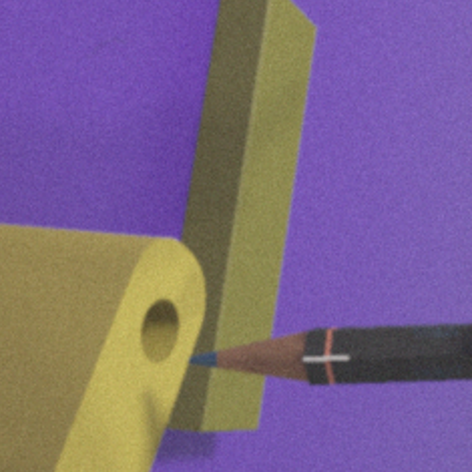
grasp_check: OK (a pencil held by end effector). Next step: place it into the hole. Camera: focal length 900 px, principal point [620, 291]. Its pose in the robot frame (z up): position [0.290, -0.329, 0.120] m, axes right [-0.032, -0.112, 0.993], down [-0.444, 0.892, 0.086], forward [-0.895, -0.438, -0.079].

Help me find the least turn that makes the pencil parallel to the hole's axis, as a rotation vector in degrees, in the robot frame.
[-9, 3, 0]
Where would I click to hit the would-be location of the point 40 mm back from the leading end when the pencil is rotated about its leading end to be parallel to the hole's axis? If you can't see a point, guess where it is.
[427, 383]
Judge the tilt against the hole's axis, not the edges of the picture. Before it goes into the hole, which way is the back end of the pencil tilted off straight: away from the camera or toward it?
The back end is tilted 6° away from the camera.
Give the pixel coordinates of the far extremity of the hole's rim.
[178, 332]
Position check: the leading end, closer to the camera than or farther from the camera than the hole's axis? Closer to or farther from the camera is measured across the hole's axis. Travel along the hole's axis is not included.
closer
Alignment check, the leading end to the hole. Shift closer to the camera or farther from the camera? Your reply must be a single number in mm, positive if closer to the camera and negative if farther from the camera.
-4
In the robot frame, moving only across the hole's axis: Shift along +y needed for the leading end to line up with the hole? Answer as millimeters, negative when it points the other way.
-6
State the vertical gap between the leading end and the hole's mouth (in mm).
8 mm
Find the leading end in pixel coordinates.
[189, 360]
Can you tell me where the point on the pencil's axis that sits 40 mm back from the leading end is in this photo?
[435, 352]
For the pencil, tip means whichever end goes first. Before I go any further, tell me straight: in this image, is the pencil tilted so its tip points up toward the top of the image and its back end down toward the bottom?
No
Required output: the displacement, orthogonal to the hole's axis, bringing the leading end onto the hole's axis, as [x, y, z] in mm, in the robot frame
[-2.7, -5.7, 0.0]
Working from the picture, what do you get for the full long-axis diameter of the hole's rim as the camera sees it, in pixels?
66 px
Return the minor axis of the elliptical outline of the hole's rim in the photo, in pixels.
38 px
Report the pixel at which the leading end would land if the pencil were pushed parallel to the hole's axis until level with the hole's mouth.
[141, 355]
